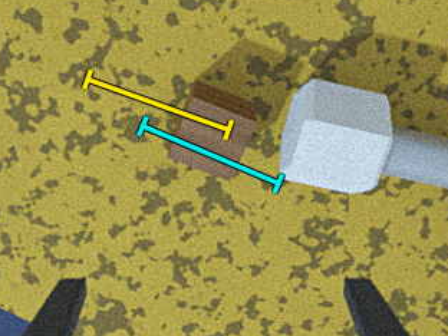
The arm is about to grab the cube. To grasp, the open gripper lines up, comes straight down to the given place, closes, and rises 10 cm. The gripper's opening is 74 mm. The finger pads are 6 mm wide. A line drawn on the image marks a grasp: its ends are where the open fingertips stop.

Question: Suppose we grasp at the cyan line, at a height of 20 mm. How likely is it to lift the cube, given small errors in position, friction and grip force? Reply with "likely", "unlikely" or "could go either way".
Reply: likely
